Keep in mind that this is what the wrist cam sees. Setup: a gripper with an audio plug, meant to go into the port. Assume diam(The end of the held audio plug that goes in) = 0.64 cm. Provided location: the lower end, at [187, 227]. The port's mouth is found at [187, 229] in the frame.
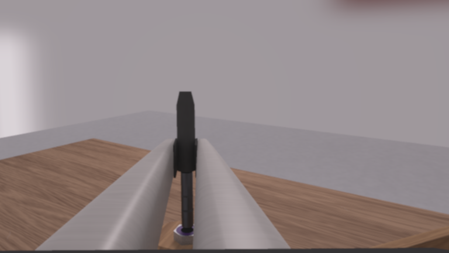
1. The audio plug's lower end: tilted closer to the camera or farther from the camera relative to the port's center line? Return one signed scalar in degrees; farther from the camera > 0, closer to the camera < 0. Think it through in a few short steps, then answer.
If it were straight, the audio plug would be seen about 63° from end-on
It's seen about 69° from end-on
Its tail end leans 69 - 63 = 6° farther from the camera, so its lower end points closer to the camera
Answer: -6
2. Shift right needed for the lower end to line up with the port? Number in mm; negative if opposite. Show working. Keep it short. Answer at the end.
Lower end at [187, 227], port at [187, 229]
Gap along the axis ≈ 1.5 mm
Pushed straight in, it lands at [187, 230]
Its miss has a component of 0.3 px right
Scale that way ≈ 1.91 px/mm
Offset = 0.3 / 1.91 = 0.2 mm
Answer: -0.2
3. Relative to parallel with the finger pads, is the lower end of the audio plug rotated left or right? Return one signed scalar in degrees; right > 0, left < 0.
+1
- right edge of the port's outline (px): [193, 229]
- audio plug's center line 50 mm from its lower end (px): [185, 131]
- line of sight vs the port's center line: 62 degrees
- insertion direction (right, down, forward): [0.01, 0.99, 0.14]
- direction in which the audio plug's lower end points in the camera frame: [0.02, 1.00, 0.03]
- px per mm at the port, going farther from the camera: 0.9
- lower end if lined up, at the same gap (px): [187, 227]
